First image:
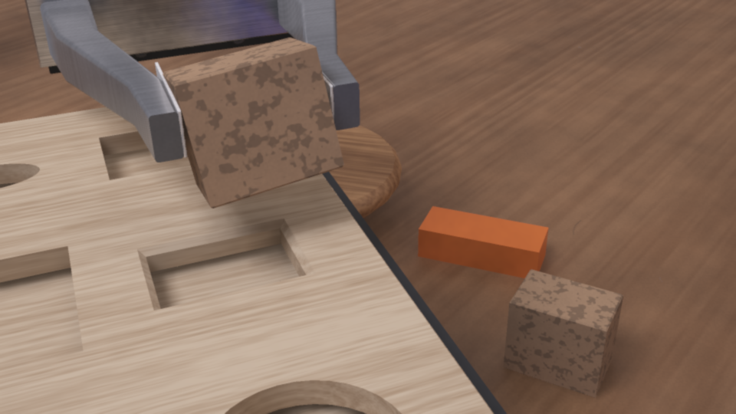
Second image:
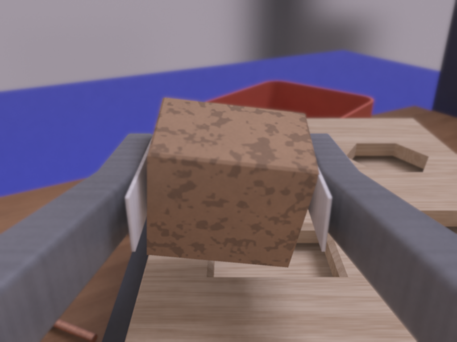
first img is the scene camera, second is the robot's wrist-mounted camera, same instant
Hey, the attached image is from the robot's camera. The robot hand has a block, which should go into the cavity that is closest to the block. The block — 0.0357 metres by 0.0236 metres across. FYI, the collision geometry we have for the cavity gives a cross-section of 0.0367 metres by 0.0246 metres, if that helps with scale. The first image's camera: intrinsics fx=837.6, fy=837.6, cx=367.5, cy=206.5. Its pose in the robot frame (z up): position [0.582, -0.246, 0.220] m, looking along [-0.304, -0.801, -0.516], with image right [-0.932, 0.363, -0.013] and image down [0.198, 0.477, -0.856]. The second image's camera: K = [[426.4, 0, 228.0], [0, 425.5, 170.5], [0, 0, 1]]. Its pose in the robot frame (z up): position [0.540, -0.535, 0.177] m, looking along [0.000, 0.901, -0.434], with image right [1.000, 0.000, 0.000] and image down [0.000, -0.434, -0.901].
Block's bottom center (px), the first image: (268, 177)
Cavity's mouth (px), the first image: (224, 260)
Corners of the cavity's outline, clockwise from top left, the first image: (144, 251), (279, 222), (306, 270), (160, 304)
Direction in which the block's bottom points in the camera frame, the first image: [0.21, 0.91, 0.35]
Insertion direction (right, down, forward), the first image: [0.01, 0.86, 0.52]
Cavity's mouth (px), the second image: (272, 247)
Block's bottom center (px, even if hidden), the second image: (219, 228)
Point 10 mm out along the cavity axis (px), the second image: (274, 220)
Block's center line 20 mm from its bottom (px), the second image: (228, 172)
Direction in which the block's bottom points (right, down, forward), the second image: [-0.12, 0.77, 0.63]
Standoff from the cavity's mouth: 1.5 cm
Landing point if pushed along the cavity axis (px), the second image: (219, 272)
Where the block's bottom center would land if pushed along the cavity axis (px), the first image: (272, 225)
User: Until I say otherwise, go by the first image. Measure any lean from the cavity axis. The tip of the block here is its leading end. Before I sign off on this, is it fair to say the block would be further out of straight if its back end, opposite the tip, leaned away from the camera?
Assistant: Yes
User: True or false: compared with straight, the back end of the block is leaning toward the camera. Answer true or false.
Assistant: false
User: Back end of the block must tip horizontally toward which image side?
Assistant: Right
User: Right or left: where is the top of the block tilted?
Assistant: left
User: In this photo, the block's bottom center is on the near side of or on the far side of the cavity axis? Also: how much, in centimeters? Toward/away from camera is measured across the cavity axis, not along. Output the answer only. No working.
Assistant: 1.5 cm to the far side
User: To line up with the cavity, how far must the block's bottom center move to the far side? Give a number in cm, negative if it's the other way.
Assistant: -1.5
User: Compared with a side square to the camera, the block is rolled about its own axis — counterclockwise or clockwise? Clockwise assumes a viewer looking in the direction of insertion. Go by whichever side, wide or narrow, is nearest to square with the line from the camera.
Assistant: Counterclockwise
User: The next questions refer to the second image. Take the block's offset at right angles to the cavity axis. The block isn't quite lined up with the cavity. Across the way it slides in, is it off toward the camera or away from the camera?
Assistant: toward
